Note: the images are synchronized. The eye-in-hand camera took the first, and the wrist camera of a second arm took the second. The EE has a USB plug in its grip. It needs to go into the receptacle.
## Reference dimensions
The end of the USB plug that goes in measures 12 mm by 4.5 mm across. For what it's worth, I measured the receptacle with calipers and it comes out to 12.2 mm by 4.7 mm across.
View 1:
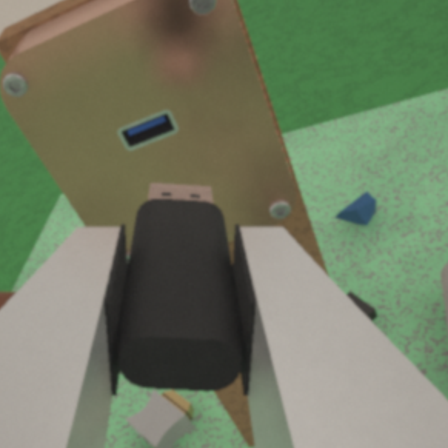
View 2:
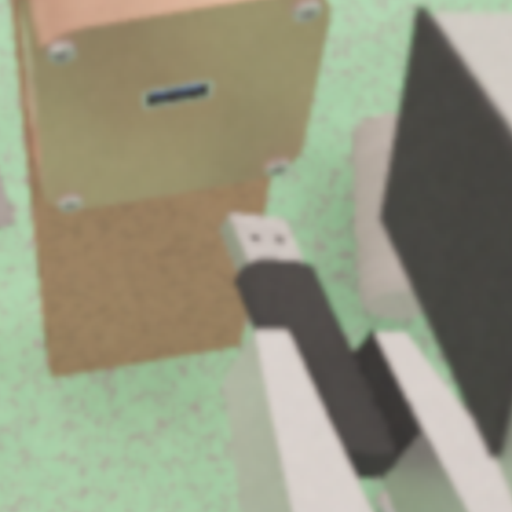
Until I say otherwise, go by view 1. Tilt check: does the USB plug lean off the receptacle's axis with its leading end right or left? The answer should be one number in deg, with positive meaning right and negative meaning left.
1

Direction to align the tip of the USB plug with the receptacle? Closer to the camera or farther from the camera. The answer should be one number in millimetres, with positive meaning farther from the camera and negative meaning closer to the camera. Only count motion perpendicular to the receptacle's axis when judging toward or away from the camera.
2

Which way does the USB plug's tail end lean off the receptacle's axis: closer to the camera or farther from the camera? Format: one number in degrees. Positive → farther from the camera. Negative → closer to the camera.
-11

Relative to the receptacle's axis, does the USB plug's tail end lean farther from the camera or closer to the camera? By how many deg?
Closer, 11°

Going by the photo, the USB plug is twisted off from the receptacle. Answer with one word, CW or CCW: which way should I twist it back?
CCW

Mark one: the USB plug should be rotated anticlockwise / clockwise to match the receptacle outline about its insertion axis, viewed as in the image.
anticlockwise

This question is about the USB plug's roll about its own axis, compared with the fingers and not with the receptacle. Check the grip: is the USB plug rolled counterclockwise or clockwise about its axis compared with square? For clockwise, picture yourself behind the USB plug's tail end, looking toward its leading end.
Clockwise
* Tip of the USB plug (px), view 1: [180, 194]
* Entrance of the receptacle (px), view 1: [147, 130]
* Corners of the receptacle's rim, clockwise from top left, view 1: [120, 131], [167, 112], [175, 129], [129, 147]
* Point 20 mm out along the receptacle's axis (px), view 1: [144, 174]
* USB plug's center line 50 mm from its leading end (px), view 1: [180, 353]
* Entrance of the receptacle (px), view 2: [177, 94]
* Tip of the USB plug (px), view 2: [251, 223]
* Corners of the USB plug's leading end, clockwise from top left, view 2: [229, 212], [284, 218], [273, 233], [218, 228]
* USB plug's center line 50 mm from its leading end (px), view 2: [353, 455]
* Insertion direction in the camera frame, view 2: [-0.14, -0.83, 0.54]
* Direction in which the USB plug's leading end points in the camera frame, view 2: [-0.19, -0.70, 0.69]
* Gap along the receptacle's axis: 29 mm
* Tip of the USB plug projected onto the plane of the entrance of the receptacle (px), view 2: [214, 93]
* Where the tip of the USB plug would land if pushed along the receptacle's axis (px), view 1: [179, 126]
